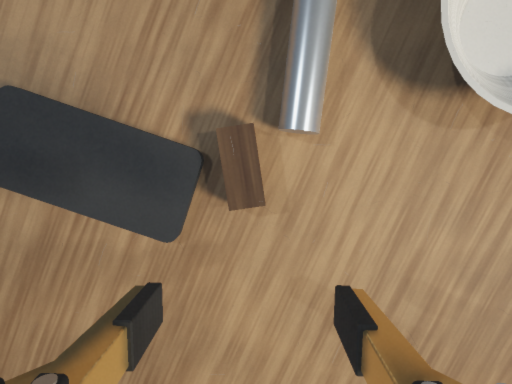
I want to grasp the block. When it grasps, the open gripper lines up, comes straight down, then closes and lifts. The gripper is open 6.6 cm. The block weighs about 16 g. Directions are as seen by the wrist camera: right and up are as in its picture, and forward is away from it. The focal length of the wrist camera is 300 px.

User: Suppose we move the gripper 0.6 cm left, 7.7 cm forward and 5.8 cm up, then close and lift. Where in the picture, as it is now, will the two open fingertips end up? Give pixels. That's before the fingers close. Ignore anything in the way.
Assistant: (190, 167) and (293, 168)

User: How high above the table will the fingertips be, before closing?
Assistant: 1.0 cm

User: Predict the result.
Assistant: It's held firmly, and lifts cleanly.

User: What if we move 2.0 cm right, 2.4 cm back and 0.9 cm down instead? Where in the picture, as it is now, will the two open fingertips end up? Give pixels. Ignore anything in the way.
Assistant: (204, 359) and (420, 363)
